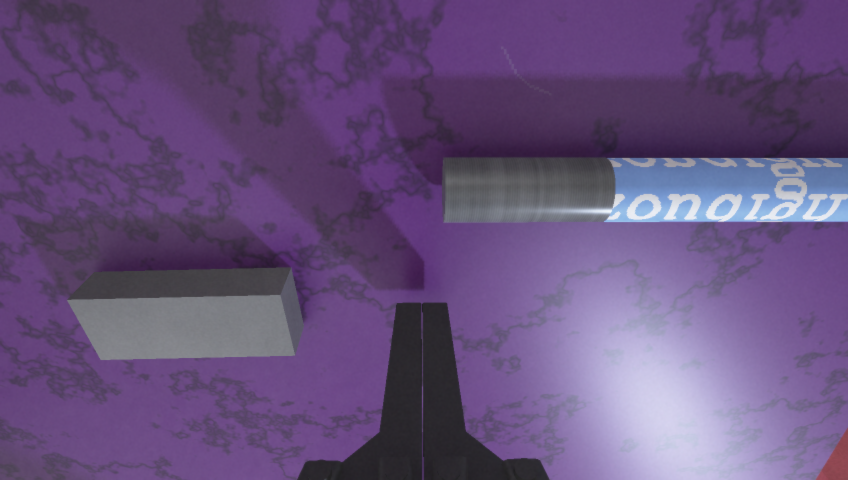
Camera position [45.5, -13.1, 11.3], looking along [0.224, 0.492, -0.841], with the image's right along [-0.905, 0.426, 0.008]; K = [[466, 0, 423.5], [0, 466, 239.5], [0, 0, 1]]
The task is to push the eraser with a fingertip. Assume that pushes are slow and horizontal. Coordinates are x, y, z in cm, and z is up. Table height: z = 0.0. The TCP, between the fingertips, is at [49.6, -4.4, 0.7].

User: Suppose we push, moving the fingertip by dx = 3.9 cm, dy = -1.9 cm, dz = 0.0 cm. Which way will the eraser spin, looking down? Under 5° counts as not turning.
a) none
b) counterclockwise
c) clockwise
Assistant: a

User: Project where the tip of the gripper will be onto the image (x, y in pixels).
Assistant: [279, 316]

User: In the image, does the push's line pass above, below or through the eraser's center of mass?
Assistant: Through it
